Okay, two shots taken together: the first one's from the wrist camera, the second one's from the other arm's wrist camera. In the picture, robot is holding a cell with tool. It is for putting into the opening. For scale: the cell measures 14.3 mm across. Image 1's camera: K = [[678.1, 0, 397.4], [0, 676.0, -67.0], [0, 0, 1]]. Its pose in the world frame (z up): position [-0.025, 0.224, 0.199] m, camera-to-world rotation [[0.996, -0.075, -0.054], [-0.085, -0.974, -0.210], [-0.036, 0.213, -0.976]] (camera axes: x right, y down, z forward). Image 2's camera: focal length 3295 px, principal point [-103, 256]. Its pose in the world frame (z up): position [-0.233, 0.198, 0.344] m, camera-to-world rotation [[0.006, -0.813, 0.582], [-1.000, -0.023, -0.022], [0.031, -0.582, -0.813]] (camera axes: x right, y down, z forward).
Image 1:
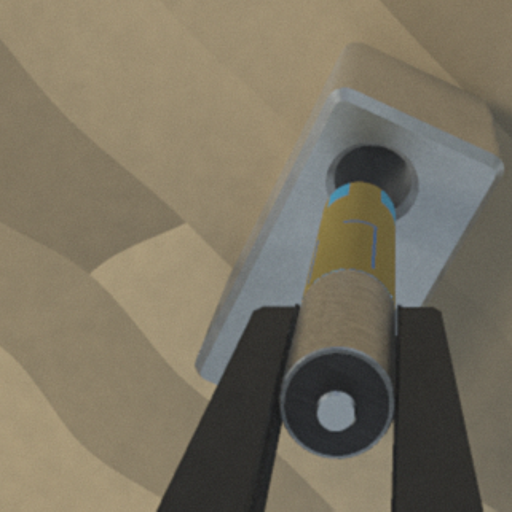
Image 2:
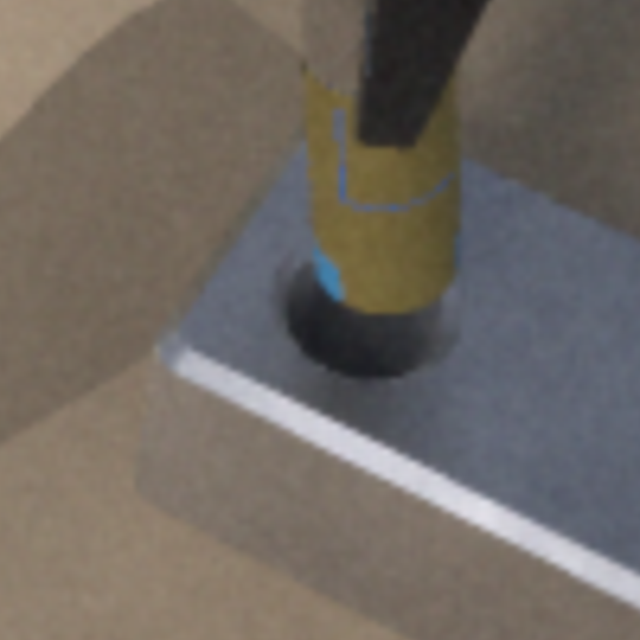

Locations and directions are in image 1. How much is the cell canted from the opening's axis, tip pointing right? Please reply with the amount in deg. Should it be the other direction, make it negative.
-1
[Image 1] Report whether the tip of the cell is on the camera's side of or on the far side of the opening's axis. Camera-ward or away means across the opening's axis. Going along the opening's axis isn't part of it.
Far side
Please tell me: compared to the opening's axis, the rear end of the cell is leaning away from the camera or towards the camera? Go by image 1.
Towards
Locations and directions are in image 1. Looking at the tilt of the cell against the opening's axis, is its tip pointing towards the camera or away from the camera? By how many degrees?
10° away
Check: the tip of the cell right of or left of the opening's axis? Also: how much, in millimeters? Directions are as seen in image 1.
1.7 mm left
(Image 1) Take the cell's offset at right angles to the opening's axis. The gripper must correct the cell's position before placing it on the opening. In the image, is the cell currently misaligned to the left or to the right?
To the left
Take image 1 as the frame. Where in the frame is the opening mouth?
[372, 184]
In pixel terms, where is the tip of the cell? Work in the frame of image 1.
[359, 217]
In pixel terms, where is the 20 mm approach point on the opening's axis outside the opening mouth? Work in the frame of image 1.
[364, 247]
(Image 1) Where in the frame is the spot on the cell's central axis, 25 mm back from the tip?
[350, 289]
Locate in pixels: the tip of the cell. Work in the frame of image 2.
[387, 259]
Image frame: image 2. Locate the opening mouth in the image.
[367, 304]
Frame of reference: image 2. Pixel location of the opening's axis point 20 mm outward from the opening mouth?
[397, 186]
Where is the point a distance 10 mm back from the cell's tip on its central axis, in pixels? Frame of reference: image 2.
[384, 194]
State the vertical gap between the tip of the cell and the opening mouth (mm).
10.4
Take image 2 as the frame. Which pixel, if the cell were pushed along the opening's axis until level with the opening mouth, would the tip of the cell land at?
[371, 318]
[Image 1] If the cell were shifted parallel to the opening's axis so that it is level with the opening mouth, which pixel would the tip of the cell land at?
[363, 186]
